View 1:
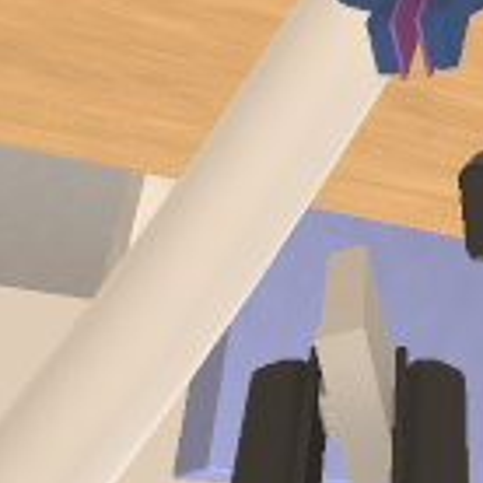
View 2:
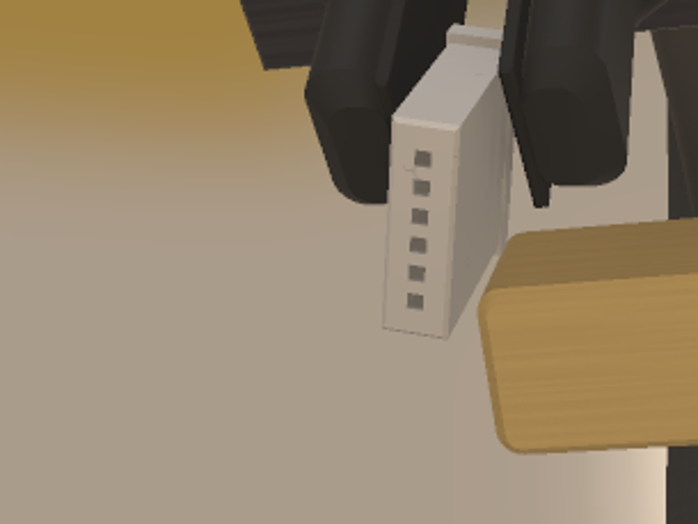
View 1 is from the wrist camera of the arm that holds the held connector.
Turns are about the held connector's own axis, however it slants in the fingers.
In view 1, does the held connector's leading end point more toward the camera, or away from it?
Away
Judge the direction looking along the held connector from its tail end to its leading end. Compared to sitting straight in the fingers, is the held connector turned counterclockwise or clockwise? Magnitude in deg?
Counterclockwise, 13 deg
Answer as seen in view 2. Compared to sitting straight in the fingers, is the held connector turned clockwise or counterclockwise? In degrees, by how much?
Clockwise, 13 deg
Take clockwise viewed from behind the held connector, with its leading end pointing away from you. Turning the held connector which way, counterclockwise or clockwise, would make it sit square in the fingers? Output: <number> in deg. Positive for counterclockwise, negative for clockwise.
-13
